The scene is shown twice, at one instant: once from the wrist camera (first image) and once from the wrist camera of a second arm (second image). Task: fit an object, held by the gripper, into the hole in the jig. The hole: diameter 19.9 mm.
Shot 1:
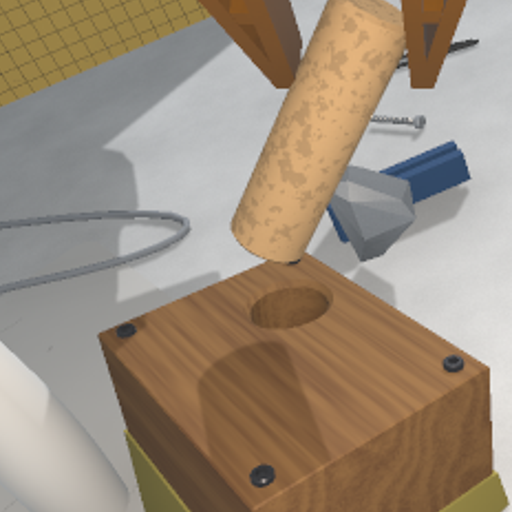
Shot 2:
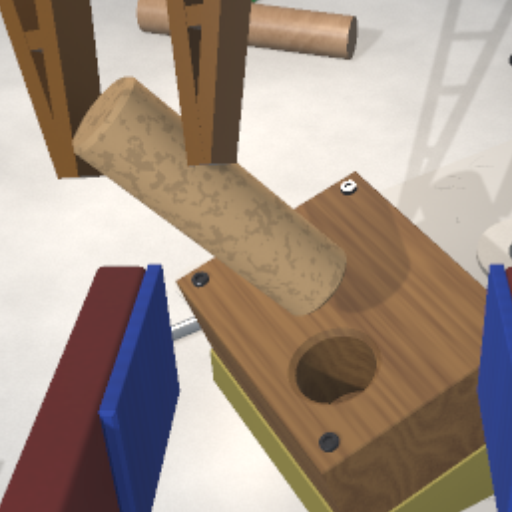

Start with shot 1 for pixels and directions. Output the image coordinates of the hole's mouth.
(288, 303)
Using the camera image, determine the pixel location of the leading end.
(266, 240)
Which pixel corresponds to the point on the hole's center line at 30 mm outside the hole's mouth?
(269, 195)
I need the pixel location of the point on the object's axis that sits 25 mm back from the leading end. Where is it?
(308, 151)
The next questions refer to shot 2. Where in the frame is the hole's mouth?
(334, 365)
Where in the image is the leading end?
(319, 283)
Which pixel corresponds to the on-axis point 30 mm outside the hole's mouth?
(302, 282)
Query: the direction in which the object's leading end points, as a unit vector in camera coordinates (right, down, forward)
[0.68, 0.50, 0.54]
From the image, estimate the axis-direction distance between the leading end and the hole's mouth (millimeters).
22
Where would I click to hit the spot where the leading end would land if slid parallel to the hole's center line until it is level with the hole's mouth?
(341, 342)
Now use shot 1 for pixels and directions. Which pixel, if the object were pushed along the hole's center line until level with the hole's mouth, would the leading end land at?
(281, 318)
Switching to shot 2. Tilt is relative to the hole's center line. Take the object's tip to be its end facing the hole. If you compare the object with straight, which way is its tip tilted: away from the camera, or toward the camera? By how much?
Toward the camera, 14 degrees
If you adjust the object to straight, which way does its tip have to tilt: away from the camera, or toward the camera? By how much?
Away from the camera, 14 degrees
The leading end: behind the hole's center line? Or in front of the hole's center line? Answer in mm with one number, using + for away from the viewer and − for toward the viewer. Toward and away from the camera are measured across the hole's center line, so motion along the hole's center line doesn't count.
6
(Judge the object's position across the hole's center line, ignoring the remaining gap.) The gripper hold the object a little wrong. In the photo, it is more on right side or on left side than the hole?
Right side
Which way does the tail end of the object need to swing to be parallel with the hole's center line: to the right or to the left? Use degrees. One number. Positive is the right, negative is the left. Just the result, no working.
28
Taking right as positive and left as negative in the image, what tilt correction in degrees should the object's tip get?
-28°
